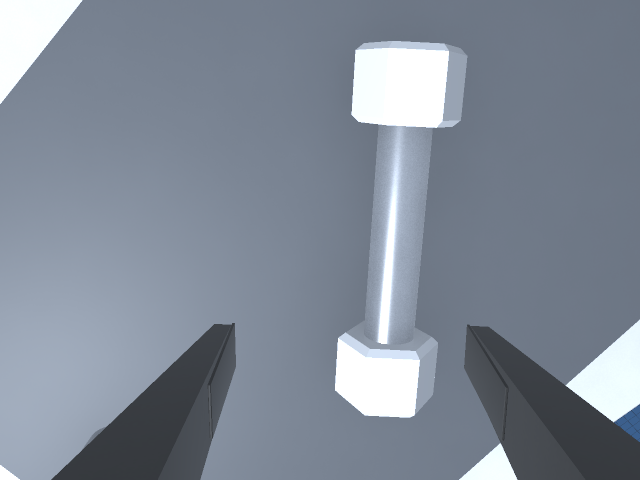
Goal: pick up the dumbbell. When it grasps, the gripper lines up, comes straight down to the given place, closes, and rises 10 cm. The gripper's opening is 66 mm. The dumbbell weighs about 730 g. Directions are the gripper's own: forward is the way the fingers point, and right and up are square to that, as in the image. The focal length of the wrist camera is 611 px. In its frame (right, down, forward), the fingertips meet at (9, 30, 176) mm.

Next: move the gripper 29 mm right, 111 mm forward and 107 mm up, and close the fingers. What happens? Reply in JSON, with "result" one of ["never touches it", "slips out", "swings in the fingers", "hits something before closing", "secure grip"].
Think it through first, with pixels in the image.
Open fingertips: (333, 4) and (489, 5)
Their height above the table: 23 mm
Way in: clear.
Between the pads: nothing. They close 9 mm to the side of it.
Answer: {"result": "never touches it"}

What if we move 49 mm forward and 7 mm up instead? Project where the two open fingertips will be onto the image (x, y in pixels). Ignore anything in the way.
(254, 271) and (436, 273)

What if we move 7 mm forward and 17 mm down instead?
(240, 389) and (456, 390)
